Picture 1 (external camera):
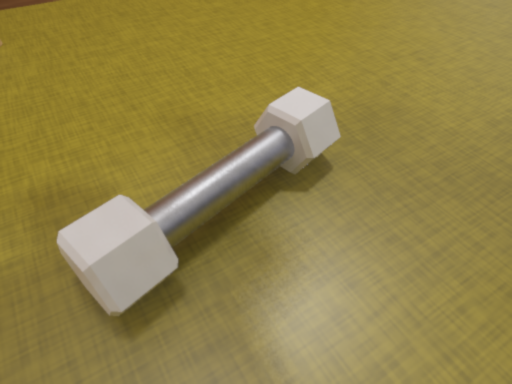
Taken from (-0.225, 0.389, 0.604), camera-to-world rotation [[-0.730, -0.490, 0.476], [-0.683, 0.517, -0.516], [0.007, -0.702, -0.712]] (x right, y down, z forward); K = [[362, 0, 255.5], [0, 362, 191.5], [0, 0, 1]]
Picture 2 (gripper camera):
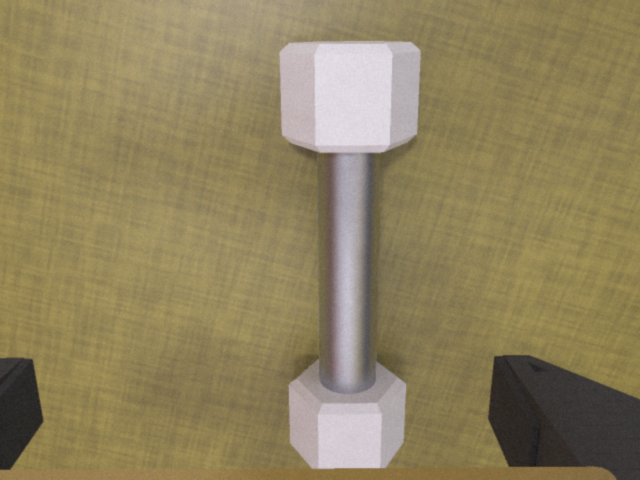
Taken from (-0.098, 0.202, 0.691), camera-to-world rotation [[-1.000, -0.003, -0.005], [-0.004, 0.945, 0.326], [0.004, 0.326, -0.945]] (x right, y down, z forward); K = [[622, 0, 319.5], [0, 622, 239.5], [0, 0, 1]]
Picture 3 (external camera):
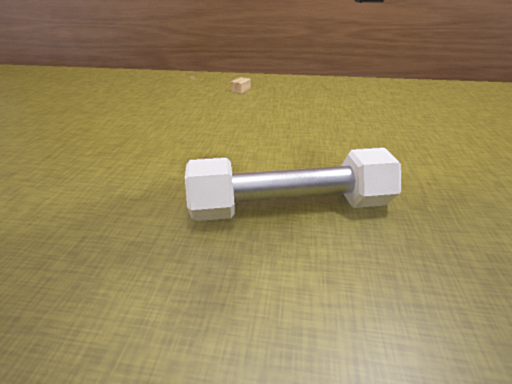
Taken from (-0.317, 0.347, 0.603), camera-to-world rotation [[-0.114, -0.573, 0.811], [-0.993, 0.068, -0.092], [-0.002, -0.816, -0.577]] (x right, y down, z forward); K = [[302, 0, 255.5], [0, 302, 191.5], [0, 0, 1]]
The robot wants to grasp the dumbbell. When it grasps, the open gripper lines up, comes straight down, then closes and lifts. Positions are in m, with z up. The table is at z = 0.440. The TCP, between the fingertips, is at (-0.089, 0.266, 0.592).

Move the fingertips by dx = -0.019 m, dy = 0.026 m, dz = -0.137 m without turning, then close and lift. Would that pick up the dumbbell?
Yes.
